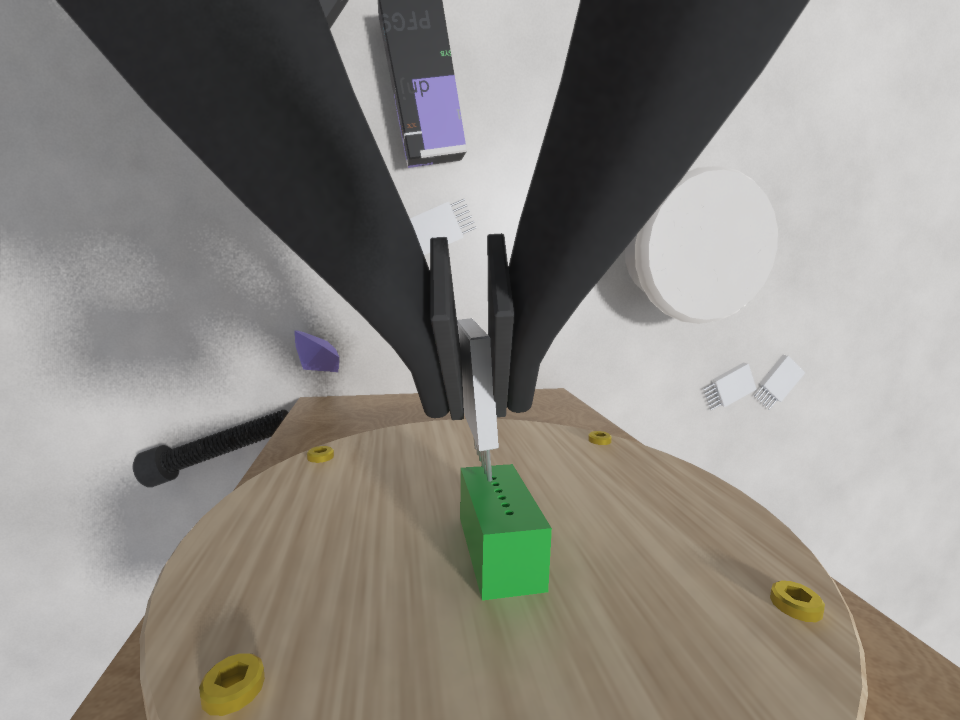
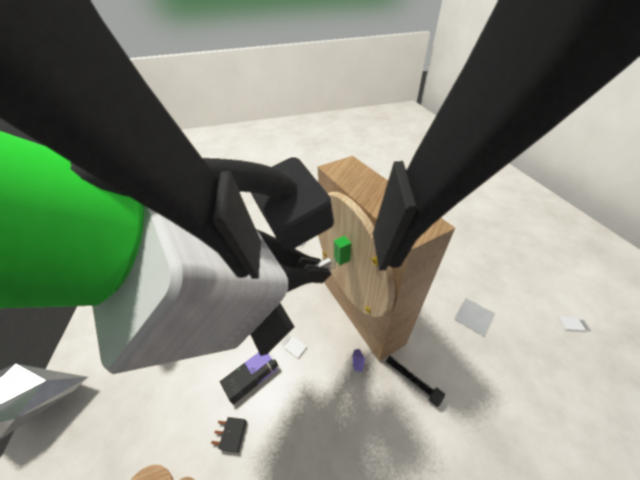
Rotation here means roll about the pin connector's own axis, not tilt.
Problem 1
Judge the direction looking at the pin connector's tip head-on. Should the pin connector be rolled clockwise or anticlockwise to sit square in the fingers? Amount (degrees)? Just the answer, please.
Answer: 10 deg anticlockwise
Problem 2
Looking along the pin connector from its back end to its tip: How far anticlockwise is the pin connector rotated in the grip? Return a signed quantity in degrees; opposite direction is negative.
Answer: +10
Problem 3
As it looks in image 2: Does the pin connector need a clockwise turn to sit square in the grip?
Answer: yes
